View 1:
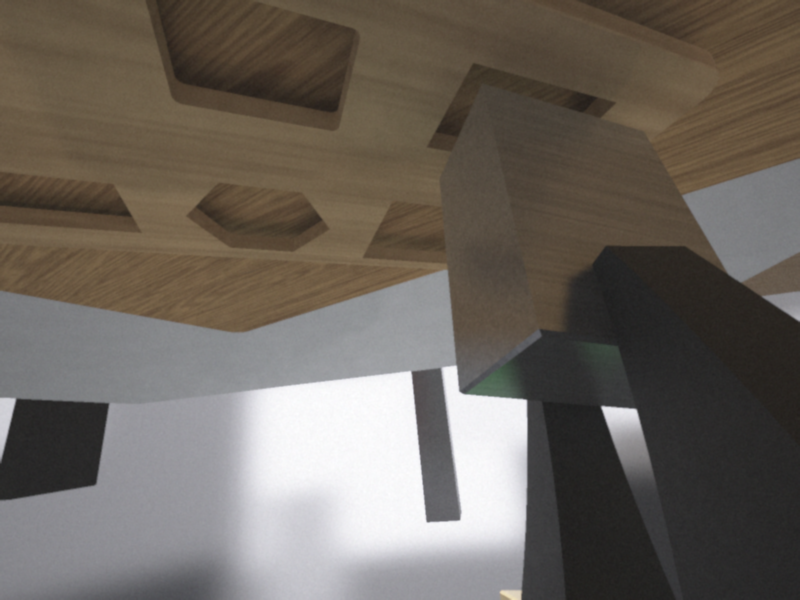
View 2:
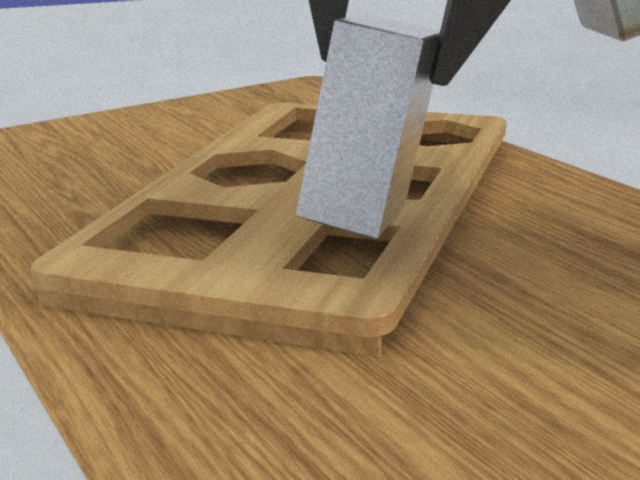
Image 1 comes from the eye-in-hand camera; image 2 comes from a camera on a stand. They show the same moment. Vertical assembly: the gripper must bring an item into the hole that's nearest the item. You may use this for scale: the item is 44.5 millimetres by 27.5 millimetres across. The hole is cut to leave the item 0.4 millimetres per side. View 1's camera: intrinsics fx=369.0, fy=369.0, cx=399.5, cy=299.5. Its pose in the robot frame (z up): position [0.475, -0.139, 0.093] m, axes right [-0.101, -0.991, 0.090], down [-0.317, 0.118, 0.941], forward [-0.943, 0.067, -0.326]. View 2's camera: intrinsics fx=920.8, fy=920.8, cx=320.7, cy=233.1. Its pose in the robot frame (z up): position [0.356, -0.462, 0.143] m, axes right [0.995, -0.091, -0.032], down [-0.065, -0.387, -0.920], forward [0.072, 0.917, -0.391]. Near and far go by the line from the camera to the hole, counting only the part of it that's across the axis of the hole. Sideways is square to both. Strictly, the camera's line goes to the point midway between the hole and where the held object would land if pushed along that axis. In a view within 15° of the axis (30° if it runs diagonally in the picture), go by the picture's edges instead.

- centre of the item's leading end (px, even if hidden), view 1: (534, 154)
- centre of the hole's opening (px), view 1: (517, 126)
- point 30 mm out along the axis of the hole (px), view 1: (539, 215)
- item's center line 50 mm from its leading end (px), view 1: (584, 315)
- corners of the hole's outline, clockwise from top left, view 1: (473, 62), (616, 102), (547, 169), (426, 147)
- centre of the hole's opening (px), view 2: (344, 246)
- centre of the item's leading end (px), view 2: (352, 212)
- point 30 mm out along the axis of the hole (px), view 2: (342, 164)
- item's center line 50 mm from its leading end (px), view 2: (384, 67)
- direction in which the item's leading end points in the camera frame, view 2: [-0.20, 0.93, 0.31]
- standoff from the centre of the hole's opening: 13 mm
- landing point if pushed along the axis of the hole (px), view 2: (353, 247)
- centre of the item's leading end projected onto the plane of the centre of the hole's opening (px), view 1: (524, 117)
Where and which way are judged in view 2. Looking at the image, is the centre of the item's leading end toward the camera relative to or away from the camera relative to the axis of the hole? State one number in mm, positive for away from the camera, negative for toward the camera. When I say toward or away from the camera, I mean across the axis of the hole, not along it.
-1
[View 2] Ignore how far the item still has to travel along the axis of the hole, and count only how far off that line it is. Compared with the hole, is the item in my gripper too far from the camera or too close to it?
It's too close to the camera.
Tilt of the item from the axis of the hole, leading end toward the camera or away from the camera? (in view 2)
toward
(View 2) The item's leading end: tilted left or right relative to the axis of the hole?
left
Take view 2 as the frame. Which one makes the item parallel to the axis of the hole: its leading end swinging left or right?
right
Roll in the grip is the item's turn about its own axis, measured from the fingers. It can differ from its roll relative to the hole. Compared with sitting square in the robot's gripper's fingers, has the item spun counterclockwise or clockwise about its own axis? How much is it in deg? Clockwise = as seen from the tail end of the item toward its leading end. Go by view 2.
clockwise, 14.5°
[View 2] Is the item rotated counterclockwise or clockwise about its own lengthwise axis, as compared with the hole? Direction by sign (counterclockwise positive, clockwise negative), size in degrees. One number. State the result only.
+3.1
